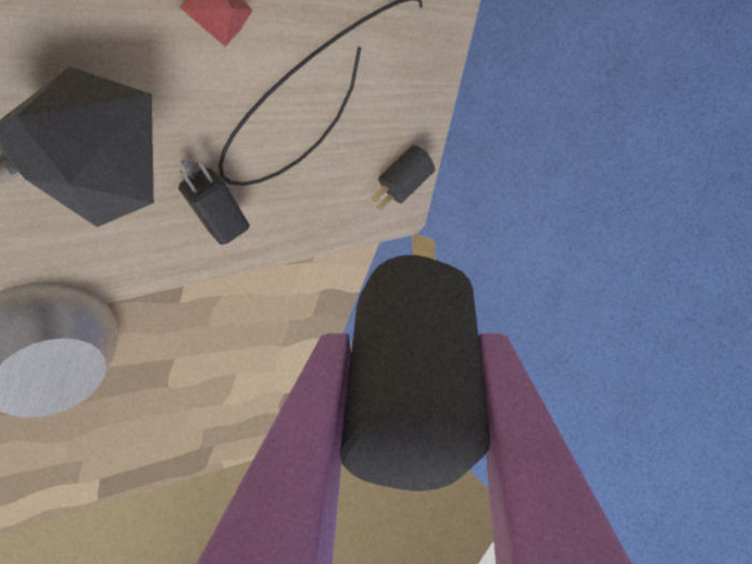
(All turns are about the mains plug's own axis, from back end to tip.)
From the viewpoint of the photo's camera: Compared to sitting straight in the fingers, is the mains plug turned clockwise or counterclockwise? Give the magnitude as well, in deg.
Clockwise, 25 degrees
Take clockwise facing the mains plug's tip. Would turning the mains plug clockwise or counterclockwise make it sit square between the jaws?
Clockwise
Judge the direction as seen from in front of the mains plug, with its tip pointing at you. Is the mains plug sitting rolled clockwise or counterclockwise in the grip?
Counterclockwise
